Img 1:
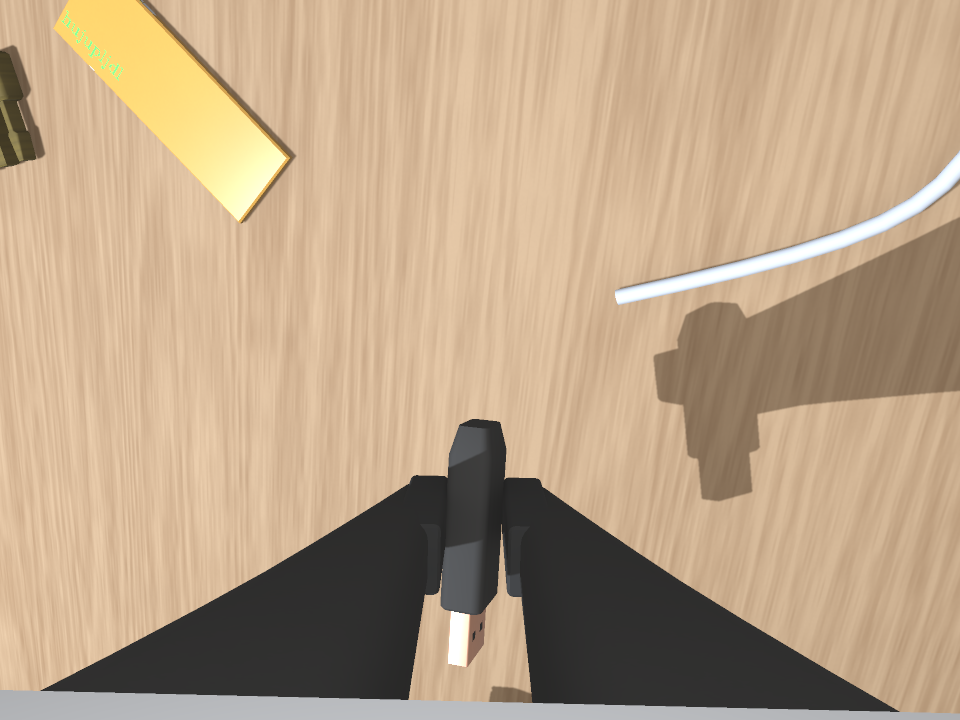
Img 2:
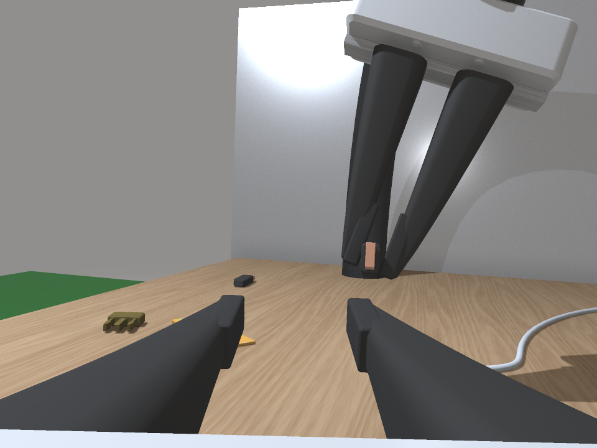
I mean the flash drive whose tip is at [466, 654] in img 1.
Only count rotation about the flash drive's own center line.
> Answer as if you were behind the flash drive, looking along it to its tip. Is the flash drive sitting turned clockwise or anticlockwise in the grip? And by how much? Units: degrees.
Clockwise, 17°

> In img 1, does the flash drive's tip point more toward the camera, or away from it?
Away

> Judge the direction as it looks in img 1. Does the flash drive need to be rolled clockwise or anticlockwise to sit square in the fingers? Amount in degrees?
Anticlockwise, 17°
